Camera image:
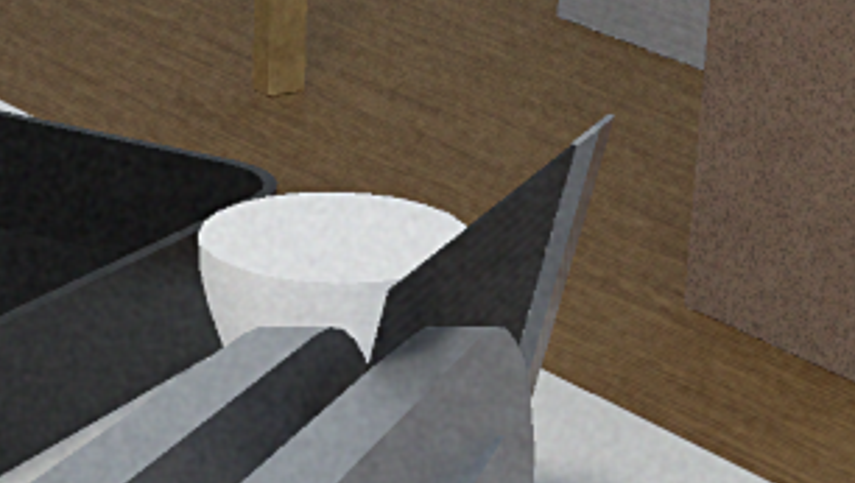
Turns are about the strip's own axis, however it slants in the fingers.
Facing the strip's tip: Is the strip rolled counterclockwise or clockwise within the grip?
Counterclockwise
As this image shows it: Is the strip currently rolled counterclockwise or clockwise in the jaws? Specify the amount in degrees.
Clockwise, 20°
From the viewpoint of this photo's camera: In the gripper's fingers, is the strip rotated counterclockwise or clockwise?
Clockwise
